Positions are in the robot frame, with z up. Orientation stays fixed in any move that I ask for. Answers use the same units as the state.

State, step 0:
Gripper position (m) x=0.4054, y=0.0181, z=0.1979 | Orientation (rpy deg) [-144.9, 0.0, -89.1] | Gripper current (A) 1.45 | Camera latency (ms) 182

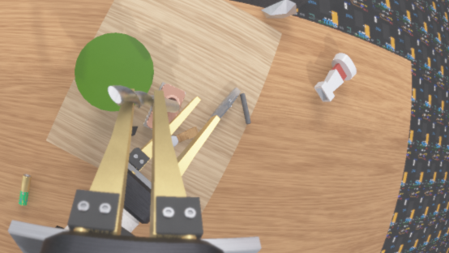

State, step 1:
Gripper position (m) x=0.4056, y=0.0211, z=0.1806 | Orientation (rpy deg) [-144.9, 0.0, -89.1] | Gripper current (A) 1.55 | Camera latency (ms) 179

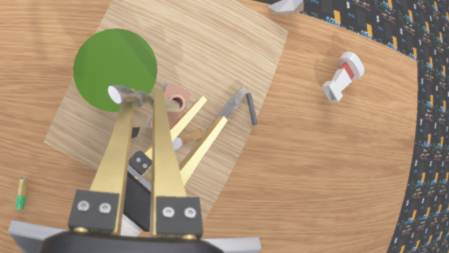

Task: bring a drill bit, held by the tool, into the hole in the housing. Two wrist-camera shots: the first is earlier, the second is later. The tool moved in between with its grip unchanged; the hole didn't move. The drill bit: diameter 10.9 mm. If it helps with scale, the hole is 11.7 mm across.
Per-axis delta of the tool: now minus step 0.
x=0.0002, y=0.0030, z=-0.0173
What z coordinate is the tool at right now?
0.1806
